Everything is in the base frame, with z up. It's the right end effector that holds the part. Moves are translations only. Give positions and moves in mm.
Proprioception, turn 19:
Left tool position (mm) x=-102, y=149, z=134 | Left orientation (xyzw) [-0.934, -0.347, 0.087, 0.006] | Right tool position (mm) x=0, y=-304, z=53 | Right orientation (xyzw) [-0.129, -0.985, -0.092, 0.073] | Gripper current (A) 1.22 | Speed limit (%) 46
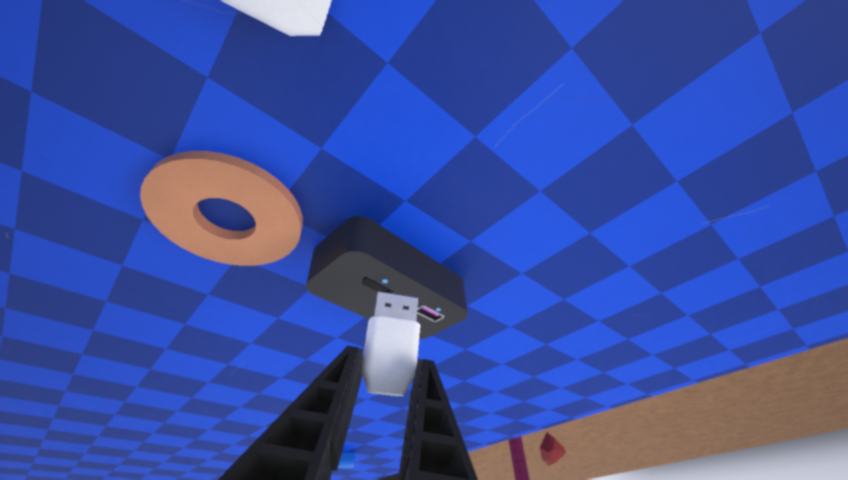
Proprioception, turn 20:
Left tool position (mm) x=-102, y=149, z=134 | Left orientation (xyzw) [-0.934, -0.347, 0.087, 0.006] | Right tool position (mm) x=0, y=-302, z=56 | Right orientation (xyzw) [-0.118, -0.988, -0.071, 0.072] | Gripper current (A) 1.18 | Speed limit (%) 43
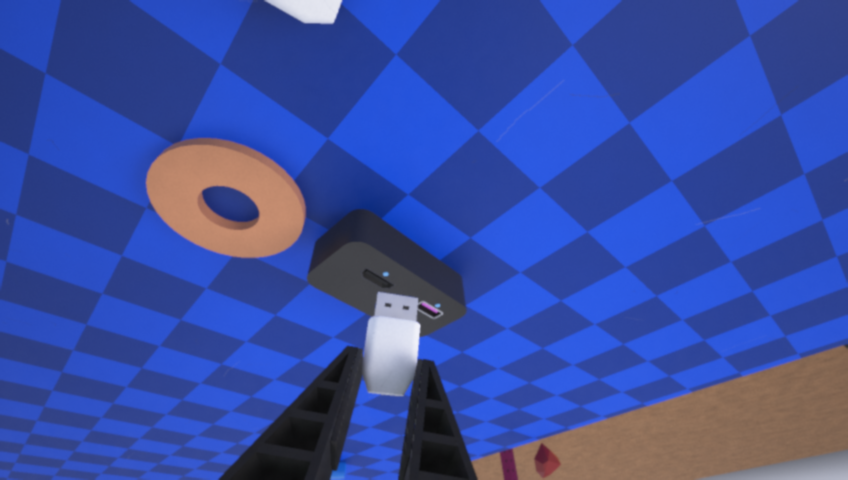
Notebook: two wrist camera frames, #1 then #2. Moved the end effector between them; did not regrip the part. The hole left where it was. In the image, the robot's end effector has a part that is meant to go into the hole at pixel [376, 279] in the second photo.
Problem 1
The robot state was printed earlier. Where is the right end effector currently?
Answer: x=0, y=-302, z=56

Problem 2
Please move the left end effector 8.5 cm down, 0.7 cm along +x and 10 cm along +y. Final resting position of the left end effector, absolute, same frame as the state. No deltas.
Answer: x=-95, y=249, z=49

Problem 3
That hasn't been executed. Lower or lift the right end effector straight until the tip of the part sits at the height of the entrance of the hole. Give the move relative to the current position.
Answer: x=0, y=0, z=-15
